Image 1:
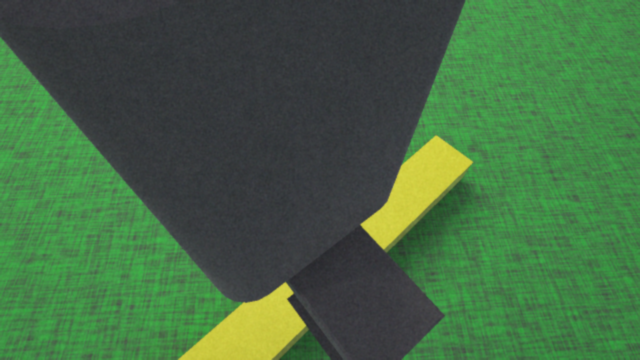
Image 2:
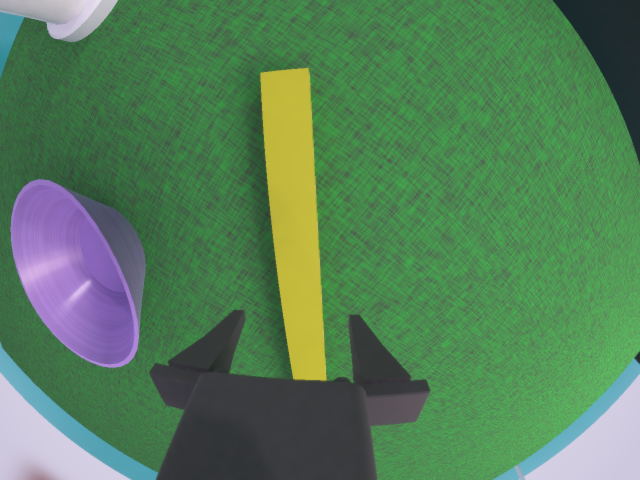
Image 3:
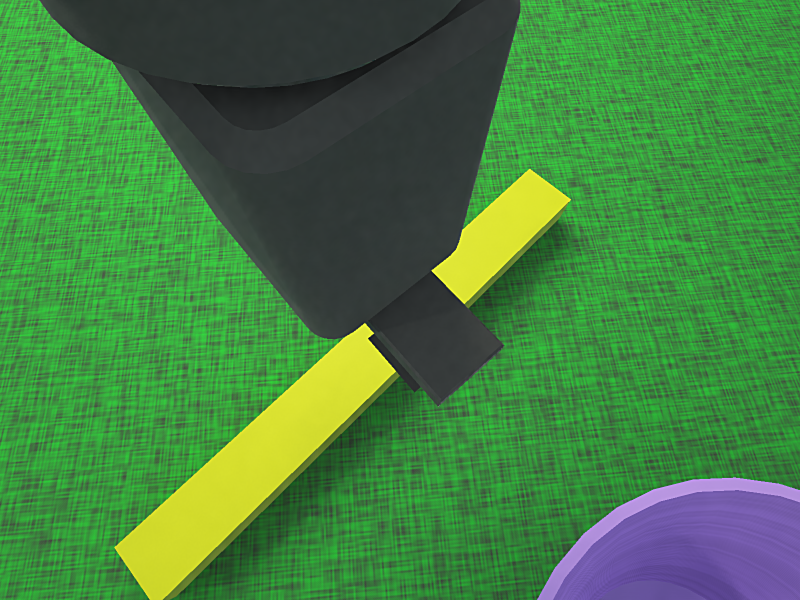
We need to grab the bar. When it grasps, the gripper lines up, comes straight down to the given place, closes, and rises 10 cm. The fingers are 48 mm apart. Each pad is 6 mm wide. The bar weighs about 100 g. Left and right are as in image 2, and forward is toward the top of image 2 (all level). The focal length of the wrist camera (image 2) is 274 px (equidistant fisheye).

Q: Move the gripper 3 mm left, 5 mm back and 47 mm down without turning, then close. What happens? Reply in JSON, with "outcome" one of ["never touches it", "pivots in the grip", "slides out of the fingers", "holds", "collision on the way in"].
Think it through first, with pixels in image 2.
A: Open fingertips: (260, 277) and (337, 280)
Their height above the table: 22 mm
Way in: clear.
Between the pads: nothing. They close 4 mm short of it.
Answer: {"outcome": "never touches it"}

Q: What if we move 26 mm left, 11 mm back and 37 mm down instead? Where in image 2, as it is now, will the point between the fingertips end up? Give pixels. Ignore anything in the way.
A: (259, 294)

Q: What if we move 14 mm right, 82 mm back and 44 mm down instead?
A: (324, 370)

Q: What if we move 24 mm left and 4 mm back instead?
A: (247, 321)

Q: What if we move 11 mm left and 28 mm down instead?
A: (280, 287)

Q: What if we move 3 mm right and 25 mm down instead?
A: (304, 290)

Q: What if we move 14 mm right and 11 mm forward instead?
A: (327, 298)

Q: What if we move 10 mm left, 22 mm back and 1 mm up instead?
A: (279, 352)

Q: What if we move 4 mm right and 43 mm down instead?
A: (309, 274)
